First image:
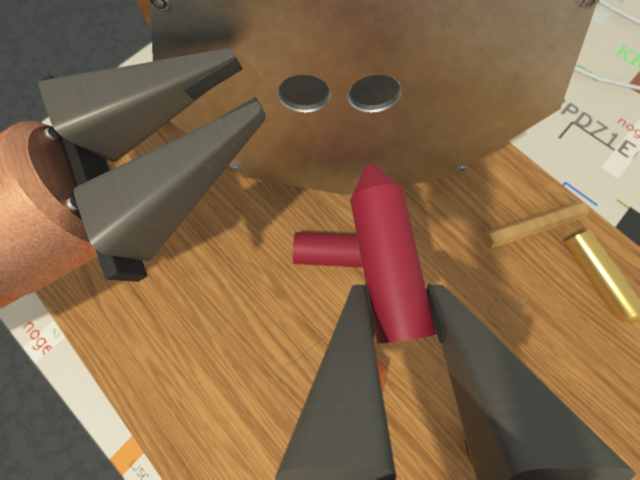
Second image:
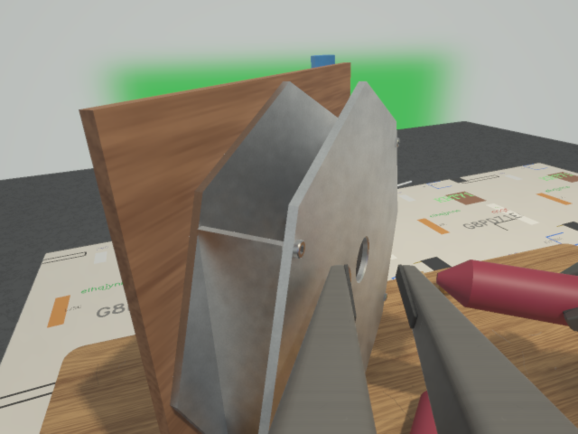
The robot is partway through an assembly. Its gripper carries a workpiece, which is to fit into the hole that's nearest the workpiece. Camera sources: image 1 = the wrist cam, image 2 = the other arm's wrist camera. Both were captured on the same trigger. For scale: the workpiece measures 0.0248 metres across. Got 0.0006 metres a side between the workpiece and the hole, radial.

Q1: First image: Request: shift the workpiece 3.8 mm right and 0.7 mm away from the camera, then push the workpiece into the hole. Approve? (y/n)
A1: No. Swing the workpiece's tail end 8° left and 5° towards the camera, pivoting on its leading end. Then make that move, and slide it straight in.
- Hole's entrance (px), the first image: (374, 94)
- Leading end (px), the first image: (370, 166)
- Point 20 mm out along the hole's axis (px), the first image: (376, 128)
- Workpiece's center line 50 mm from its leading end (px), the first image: (391, 269)
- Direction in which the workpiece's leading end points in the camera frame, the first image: [-0.16, -0.96, 0.24]
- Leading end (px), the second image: (436, 277)
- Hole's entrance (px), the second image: (362, 259)
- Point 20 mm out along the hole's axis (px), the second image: (397, 266)
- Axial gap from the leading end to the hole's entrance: 41.1 mm
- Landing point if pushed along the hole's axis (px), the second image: (360, 262)
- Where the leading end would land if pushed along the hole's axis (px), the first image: (366, 94)
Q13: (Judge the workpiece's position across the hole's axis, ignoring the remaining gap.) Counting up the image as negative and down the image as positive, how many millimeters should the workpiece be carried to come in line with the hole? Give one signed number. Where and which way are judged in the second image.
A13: -2.0 mm
